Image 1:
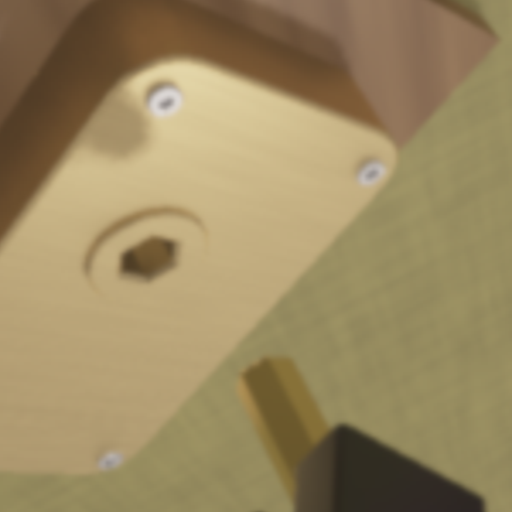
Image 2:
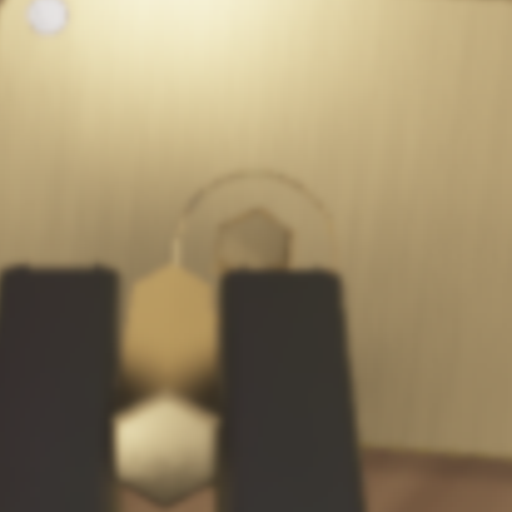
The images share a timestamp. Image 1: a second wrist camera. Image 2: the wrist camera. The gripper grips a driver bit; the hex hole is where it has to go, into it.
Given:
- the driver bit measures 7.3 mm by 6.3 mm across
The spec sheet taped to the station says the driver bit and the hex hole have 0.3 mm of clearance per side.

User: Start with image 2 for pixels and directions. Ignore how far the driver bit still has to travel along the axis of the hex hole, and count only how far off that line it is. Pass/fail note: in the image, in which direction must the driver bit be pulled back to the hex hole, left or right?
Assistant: Right

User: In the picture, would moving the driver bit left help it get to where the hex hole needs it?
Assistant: No

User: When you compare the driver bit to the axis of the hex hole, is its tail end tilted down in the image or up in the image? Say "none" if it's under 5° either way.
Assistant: none
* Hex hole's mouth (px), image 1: (149, 259)
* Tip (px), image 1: (262, 372)
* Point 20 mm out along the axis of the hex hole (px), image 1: (208, 385)
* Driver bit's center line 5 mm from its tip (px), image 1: (281, 407)
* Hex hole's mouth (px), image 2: (255, 253)
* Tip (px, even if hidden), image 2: (172, 306)
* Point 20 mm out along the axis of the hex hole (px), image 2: (266, 299)
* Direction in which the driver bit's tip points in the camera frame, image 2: [0.02, -0.09, 1.00]
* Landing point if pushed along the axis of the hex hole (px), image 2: (172, 250)
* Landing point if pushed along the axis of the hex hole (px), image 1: (184, 215)

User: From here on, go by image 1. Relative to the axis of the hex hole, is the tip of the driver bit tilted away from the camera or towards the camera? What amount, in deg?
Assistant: 0°
